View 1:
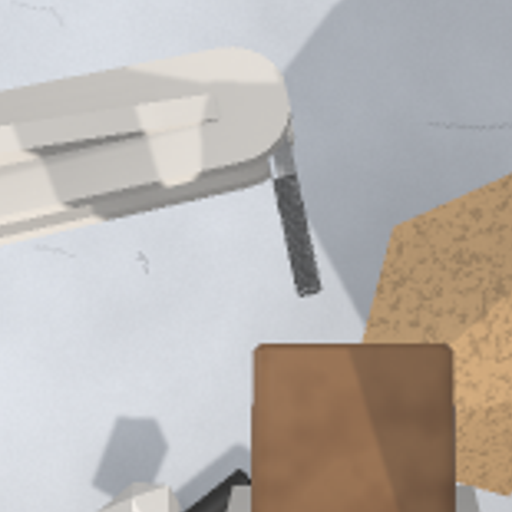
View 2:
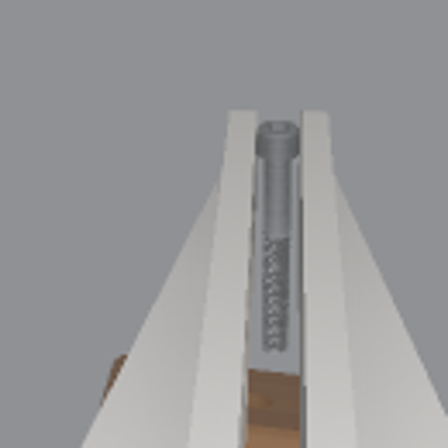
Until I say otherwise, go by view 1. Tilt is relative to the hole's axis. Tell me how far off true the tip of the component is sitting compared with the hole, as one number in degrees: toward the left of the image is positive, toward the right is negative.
-12°
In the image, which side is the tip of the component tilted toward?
Right
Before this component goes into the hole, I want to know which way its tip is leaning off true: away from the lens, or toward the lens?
Toward the lens
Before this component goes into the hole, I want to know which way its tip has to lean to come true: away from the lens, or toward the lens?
Away from the lens
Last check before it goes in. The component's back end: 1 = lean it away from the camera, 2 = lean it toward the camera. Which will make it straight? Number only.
2
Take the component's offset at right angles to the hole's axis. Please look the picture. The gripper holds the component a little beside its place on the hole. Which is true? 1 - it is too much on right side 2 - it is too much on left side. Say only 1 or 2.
2
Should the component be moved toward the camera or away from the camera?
away from the camera
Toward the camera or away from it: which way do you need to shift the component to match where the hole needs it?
Away
